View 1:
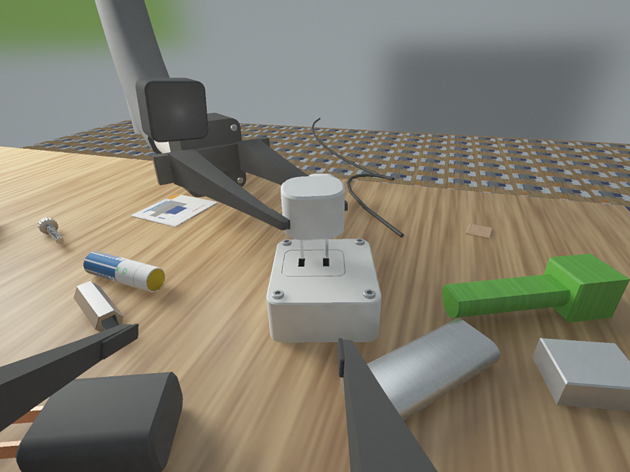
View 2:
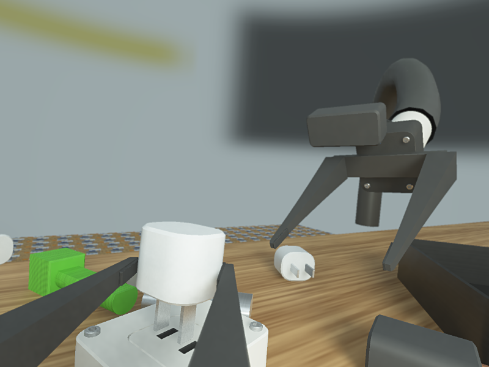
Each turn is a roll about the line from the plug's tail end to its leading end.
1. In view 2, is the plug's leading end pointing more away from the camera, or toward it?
away
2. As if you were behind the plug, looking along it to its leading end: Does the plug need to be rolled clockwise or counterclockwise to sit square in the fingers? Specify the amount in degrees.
32 deg counterclockwise
